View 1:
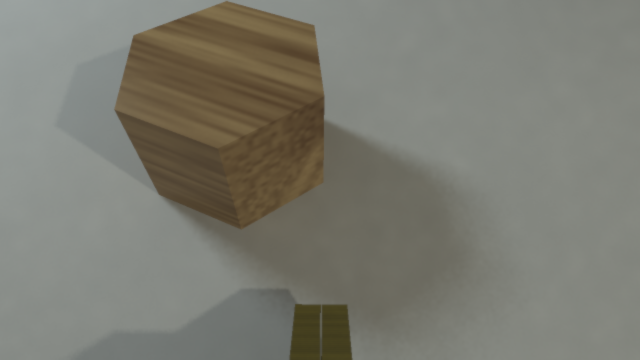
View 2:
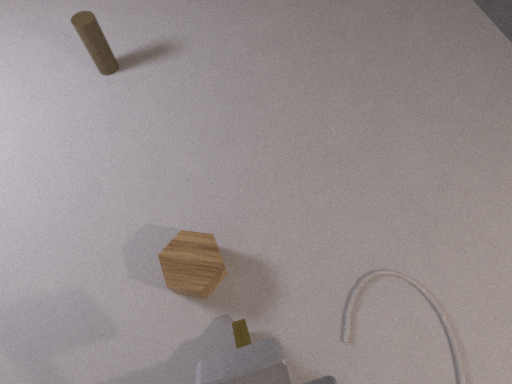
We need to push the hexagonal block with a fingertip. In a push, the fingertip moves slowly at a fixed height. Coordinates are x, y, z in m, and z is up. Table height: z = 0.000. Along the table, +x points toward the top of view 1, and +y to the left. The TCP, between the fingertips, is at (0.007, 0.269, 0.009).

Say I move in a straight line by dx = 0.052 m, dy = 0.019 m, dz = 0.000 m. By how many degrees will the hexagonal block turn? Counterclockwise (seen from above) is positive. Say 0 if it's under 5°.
0

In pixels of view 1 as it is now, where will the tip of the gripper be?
(263, 176)

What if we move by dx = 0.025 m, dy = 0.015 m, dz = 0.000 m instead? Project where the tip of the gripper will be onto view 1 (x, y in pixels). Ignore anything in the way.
(270, 250)
